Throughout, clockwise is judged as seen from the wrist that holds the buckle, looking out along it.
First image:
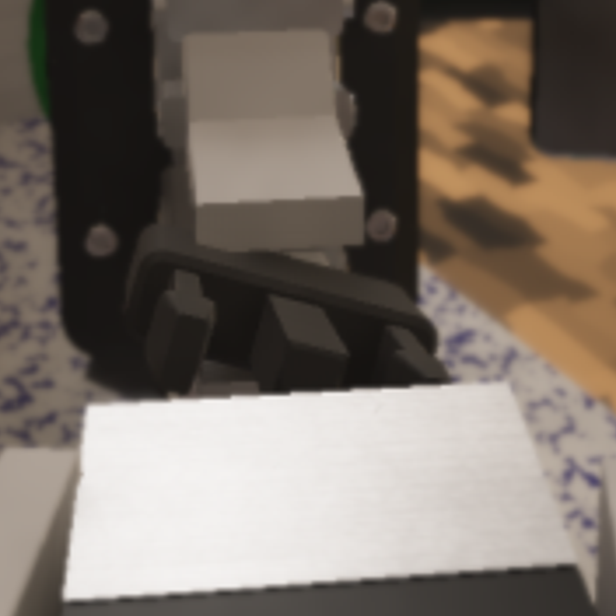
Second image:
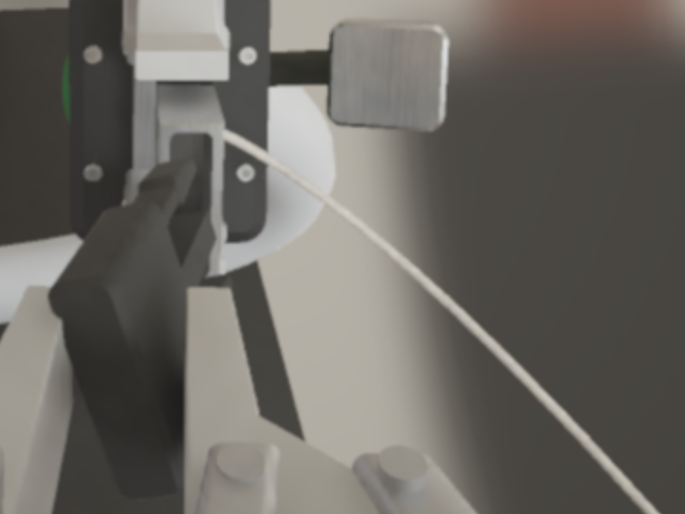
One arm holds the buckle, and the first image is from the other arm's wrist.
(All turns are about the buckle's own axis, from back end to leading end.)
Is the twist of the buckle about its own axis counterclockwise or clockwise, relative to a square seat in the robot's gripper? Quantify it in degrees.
counterclockwise, 18 deg
